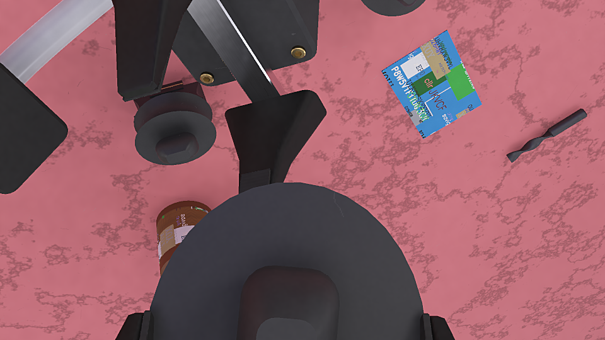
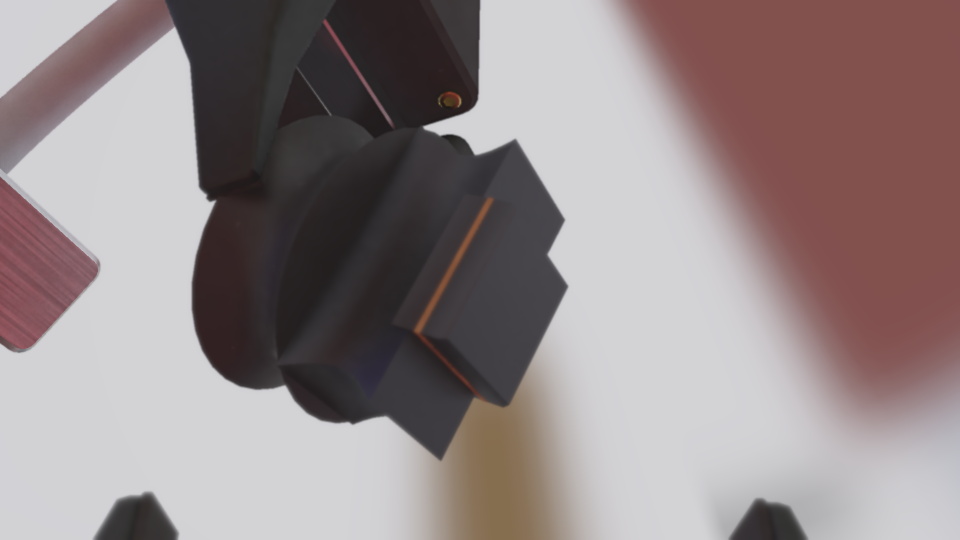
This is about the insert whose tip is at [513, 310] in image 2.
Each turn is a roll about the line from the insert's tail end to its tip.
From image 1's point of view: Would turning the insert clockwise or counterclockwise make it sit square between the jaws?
Counterclockwise
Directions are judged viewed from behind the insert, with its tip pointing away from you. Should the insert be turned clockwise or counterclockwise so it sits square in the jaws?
Counterclockwise
